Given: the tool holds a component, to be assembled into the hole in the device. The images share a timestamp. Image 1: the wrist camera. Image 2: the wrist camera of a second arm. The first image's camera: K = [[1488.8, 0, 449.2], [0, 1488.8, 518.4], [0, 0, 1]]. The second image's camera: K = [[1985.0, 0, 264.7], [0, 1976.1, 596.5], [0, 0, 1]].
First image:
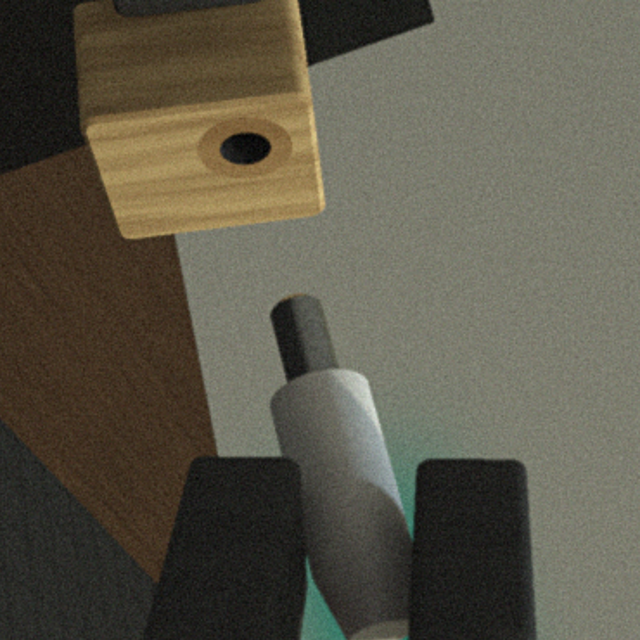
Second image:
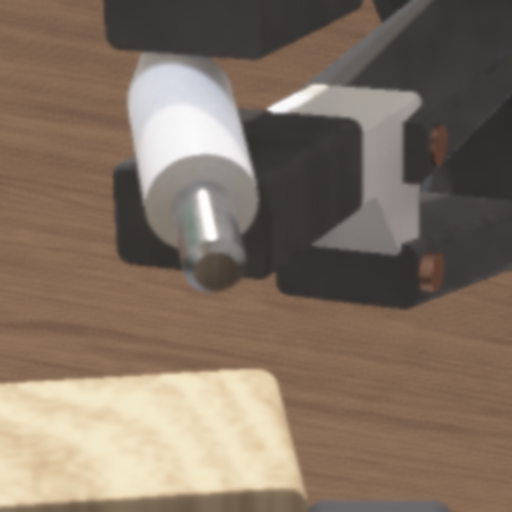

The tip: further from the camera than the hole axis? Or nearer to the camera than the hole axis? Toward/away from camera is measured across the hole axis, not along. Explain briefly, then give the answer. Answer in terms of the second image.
The second image: tip at (216, 271), hole at (176, 463)
The first image: tip at (294, 304), hole at (245, 148)
Let g be the gap along the axis, d the offset away from the second image's camera, and s the offset to the right in the second image
s ≈ 6.0 mm
In the second image it looks 15.6 mm out along the axis: 0.54 g - 0.84 d + 0.03 s = 15.6
In the first image it looks 15.8 mm out along the axis: 0.78 g - 0.06 d - 0.62 s = 15.8
Solving: g = 24.8 mm, d = -2.4 mm
Final answer: Nearer
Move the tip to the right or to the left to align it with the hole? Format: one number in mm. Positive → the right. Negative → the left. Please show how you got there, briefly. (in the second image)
Tip at (216, 271), hole at (176, 463)
Gap along the axis ≈ 24.7 mm
Pushed straight in, it lands at (249, 420)
Its miss has a component of 79.8 px to the right
Scale that way ≈ 13.29 px/mm
Offset = 79.8 / 13.29 = 6.0 mm
Final answer: -6.0
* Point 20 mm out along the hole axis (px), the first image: (263, 299)
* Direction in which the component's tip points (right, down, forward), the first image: [-0.26, -0.89, 0.38]
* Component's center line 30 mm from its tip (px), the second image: (179, 98)
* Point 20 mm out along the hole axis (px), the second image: (155, 336)
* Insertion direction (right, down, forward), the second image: [0.12, 0.59, -0.80]
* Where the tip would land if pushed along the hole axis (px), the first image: (269, 112)
